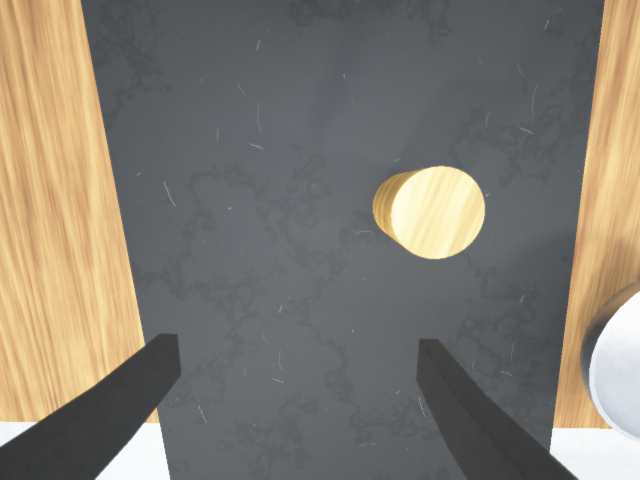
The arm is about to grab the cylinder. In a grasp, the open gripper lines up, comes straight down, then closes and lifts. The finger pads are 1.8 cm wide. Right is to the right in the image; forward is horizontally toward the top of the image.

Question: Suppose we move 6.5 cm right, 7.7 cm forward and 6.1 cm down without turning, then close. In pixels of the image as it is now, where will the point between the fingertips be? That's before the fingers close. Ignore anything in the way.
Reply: (424, 164)

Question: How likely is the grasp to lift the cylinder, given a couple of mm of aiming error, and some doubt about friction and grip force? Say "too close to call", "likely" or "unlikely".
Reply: unlikely
